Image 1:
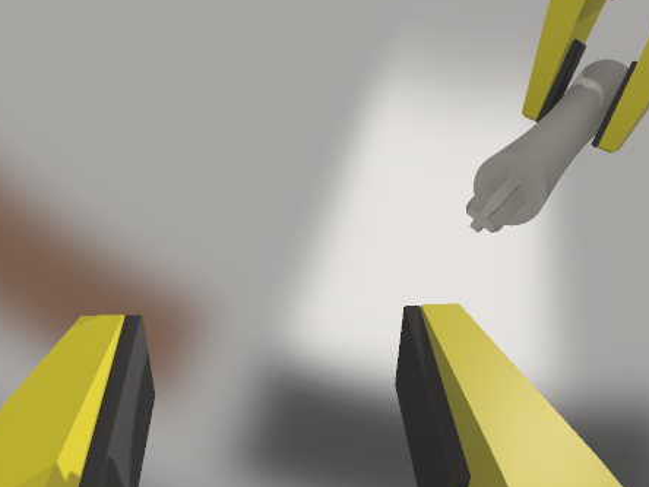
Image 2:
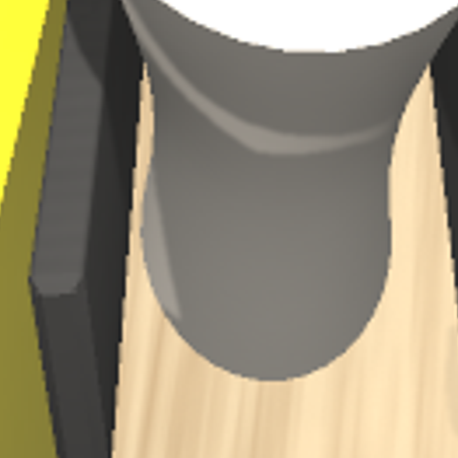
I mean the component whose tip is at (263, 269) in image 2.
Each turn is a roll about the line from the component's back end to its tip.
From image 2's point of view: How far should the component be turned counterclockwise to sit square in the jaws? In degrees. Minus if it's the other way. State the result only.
-14
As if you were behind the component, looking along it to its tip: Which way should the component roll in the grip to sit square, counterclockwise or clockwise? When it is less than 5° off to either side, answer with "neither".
clockwise
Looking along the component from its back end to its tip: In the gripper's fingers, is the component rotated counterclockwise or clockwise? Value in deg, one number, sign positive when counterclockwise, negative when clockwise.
14
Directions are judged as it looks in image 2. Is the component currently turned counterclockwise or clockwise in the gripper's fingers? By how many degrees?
14° counterclockwise
